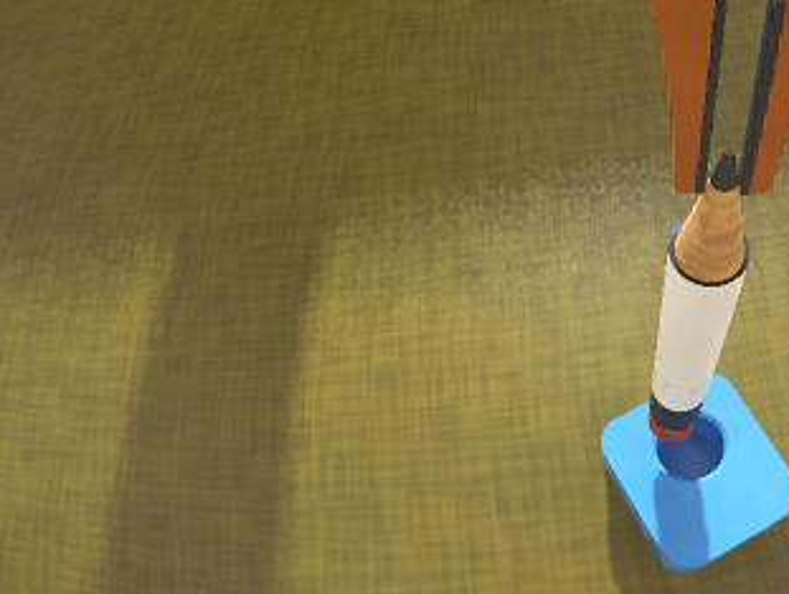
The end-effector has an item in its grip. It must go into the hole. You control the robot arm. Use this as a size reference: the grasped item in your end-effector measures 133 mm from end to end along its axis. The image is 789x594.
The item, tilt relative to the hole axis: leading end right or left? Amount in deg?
Left, 1 degree
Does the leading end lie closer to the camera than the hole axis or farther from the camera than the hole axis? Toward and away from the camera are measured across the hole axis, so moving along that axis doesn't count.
Farther
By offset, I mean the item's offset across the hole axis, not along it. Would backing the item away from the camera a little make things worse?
Yes
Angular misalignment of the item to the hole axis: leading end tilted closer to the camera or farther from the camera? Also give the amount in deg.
0 degrees
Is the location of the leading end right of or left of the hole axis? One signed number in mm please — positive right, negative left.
-7.2
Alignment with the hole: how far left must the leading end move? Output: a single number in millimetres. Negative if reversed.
-7.2
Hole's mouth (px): x=690, y=445
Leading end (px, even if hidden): x=671, y=420
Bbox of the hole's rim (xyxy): [656, 414, 725, 478]
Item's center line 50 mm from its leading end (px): x=685, y=362
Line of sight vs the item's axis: 17 degrees
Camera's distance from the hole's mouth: 23.3 cm
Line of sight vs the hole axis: 15 degrees
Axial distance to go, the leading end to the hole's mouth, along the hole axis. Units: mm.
Can't tell exactly at this size: roughly 0 to 22 mm. A closer look would help.
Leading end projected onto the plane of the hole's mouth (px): x=670, y=429
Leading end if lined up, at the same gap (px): x=692, y=437
